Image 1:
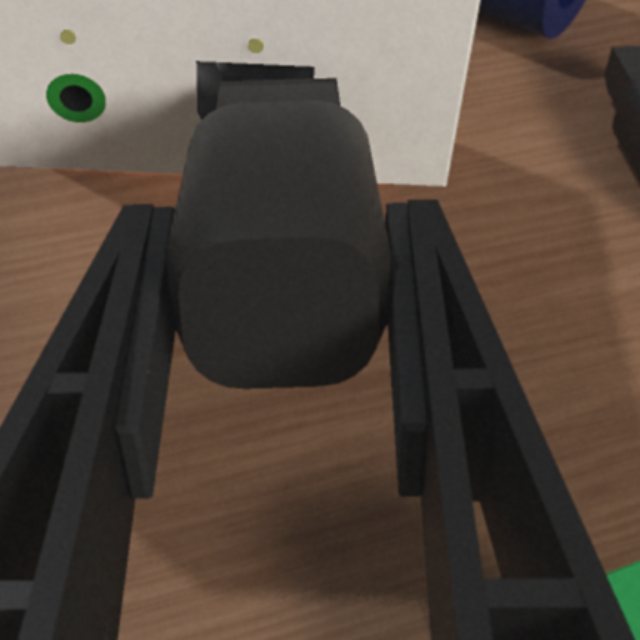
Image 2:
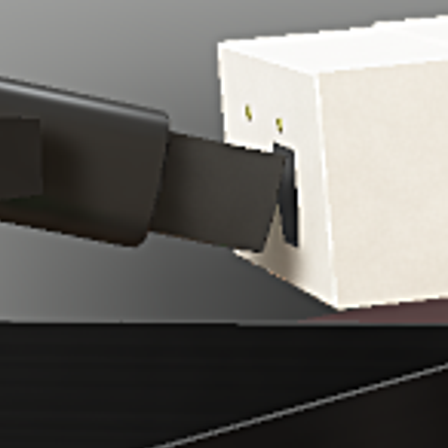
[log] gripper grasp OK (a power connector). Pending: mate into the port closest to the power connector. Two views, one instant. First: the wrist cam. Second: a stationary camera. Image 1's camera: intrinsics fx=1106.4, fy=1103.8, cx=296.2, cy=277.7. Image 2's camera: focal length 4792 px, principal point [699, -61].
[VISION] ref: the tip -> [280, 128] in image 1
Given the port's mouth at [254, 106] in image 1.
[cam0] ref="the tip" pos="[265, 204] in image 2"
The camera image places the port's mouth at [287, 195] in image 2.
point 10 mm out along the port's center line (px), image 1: [251, 154]
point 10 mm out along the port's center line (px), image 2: [213, 203]
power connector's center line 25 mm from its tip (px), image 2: [81, 166]
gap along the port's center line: 3.7 mm
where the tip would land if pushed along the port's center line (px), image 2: [292, 201]
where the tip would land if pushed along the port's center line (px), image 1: [281, 110]
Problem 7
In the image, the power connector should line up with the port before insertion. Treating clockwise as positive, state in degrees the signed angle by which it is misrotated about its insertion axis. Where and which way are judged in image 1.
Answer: -4°
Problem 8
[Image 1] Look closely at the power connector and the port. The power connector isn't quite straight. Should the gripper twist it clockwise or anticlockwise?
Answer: clockwise
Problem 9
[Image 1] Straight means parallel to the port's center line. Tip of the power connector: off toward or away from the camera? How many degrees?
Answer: Away, 18°
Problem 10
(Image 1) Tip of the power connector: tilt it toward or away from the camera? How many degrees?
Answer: Toward, 18°
